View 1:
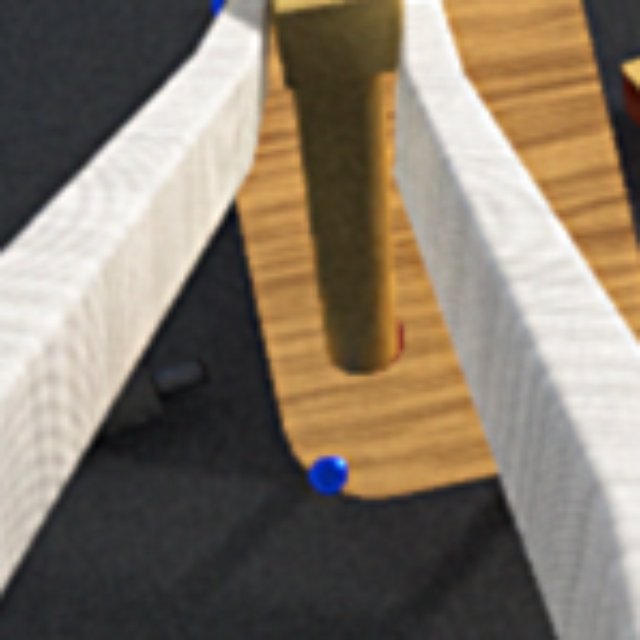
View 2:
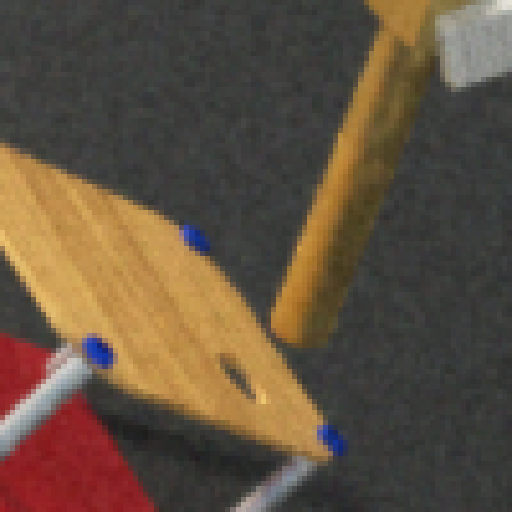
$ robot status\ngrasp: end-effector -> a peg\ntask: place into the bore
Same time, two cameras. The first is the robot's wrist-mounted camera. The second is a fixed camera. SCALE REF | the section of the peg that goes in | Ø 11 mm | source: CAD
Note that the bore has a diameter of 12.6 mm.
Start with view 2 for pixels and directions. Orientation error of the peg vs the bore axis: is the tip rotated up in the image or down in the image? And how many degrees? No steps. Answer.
21 degrees down
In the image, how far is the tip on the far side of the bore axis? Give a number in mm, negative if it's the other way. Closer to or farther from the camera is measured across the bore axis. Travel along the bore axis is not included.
+0.3
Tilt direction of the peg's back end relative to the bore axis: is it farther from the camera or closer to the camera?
Closer
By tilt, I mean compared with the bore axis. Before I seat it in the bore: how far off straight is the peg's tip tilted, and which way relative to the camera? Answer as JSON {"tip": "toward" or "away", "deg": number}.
{"tip": "away", "deg": 27}
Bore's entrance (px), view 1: (365, 337)
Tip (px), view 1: (361, 345)
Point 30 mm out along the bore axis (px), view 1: (356, 349)
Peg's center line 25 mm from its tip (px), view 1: (353, 256)
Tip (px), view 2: (300, 327)
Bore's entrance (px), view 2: (242, 378)
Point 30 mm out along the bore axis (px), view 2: (362, 269)
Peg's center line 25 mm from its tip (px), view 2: (340, 223)
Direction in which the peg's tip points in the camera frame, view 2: [-0.19, 0.74, 0.65]
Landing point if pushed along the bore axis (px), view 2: (243, 379)
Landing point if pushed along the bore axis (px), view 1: (365, 340)
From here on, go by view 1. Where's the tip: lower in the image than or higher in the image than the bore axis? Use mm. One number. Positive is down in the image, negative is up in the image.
+0.4
